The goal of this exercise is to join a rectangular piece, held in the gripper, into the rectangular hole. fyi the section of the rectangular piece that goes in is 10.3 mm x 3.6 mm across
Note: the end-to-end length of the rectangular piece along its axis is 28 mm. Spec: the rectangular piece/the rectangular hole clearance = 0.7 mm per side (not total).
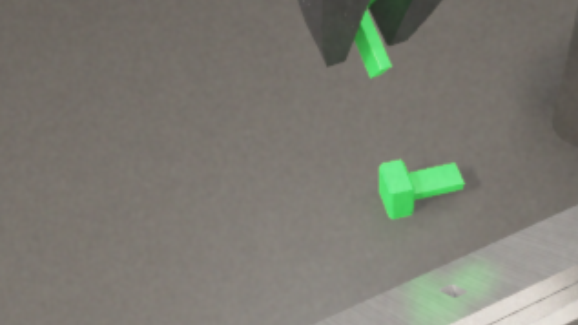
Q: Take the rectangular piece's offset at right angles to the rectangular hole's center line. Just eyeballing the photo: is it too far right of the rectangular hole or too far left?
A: It's too far left.
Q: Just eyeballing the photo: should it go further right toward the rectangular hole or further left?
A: It should go further right.
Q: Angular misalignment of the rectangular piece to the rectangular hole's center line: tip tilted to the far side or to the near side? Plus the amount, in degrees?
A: near side, 13°
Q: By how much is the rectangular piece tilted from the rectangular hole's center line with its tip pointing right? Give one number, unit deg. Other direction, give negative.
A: 7
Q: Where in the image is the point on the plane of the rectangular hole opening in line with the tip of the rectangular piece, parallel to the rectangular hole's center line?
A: [447, 292]
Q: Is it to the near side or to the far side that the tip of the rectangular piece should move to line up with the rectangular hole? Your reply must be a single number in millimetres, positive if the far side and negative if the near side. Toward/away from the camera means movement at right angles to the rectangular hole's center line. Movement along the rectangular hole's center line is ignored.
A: 0.2
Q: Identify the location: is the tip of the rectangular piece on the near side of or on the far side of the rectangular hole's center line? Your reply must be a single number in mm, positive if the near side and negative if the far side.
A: 0.2
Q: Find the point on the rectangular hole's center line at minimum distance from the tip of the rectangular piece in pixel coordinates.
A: [387, 70]
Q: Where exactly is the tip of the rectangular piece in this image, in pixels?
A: [380, 72]
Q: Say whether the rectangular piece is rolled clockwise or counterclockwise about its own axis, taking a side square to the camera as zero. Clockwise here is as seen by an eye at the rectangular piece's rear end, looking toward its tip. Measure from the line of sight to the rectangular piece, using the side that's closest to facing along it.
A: counterclockwise
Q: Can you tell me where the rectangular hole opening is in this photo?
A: [453, 290]
